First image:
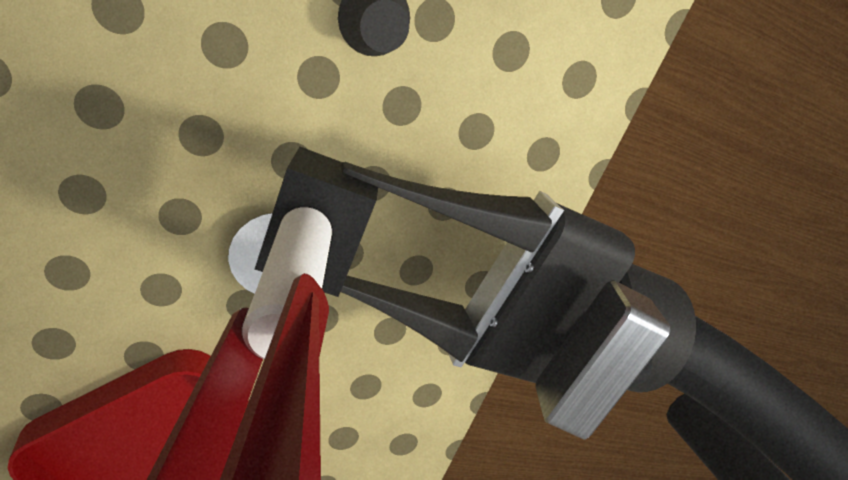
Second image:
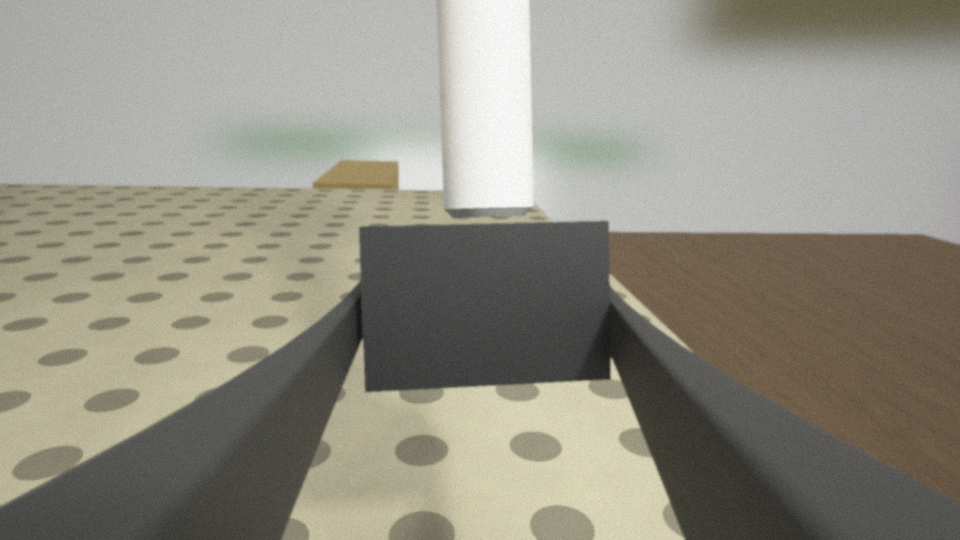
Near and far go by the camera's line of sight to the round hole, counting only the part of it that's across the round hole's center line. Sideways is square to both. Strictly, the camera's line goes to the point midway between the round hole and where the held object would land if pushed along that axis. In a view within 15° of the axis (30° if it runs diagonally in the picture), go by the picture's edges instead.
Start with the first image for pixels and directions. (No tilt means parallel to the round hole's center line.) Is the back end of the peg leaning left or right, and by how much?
Right, 2°
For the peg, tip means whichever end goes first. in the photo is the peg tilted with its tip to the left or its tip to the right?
left
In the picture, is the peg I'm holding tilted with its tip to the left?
Yes
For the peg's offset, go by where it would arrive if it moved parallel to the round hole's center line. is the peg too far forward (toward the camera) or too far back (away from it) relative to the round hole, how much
too far forward, 2.0 mm
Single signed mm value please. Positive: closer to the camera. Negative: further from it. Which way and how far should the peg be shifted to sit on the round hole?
-2.0
